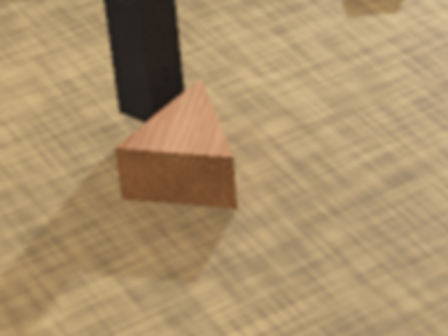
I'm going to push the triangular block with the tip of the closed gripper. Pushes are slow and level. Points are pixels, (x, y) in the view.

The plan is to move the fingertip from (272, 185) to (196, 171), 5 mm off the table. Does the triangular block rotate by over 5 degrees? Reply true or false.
true
